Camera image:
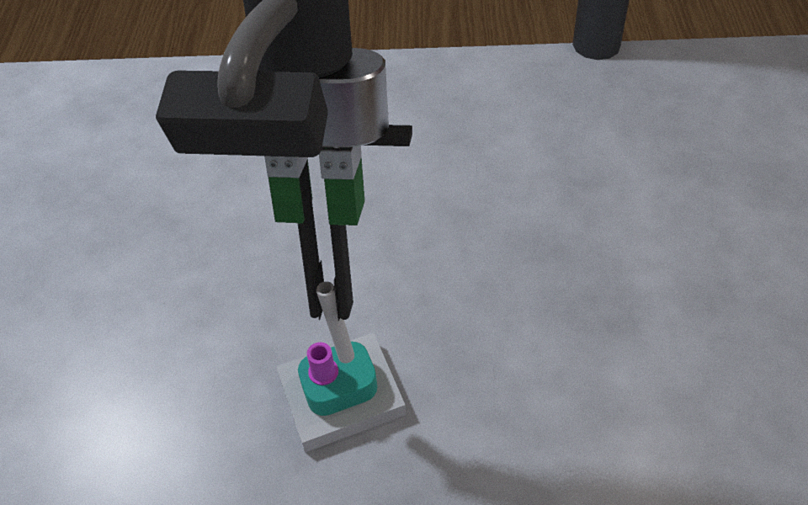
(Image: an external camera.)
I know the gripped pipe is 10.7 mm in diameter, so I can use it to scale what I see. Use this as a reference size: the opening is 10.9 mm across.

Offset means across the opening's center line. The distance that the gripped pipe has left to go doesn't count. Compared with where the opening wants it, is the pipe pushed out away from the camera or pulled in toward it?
Pulled in
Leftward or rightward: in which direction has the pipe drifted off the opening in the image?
Rightward
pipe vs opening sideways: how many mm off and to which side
17.1 mm, right
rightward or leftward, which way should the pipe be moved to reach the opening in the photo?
leftward
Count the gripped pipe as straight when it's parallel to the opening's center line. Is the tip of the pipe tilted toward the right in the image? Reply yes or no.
yes
